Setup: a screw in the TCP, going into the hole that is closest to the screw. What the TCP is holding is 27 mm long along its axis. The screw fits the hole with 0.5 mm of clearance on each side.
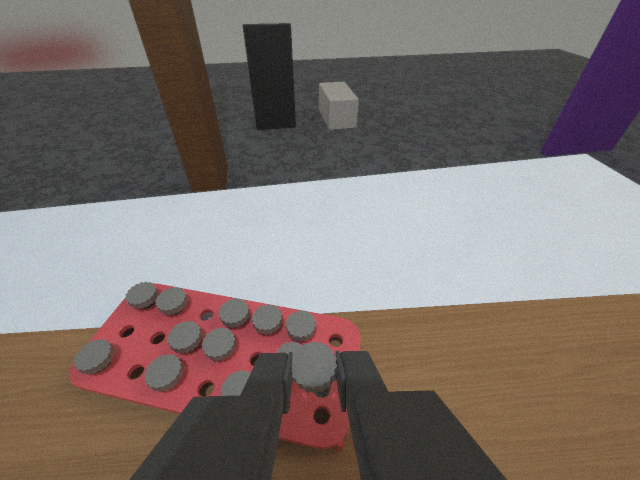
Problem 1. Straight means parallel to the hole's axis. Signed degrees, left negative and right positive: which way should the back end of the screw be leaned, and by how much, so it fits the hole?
+8°
